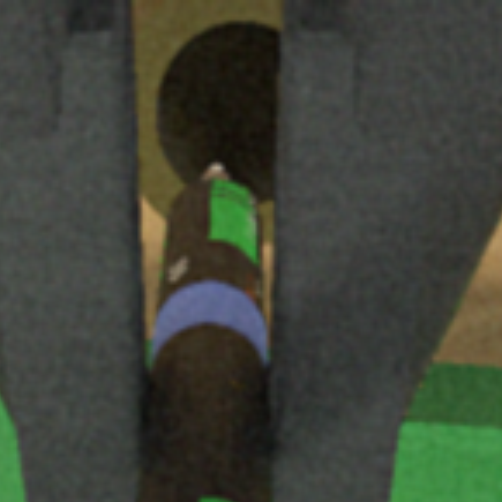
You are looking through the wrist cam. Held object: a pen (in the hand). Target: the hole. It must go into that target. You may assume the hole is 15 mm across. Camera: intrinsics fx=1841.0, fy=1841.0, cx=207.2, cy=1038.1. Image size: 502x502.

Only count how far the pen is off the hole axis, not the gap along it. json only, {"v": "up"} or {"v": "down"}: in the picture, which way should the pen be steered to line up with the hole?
{"v": "up"}

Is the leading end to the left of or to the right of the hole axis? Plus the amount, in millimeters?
2.2 mm left
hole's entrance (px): (240, 116)
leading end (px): (215, 169)
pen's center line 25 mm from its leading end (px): (212, 257)
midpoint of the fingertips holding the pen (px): (207, 455)
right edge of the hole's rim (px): (325, 116)
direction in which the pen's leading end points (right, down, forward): [0.01, -0.63, 0.78]
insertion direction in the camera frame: [0.01, -0.63, 0.78]

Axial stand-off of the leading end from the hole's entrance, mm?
Hard to tell from nearly end-on: about 6 to 25 mm. A side view would settle it.
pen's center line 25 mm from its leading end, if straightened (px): (215, 257)
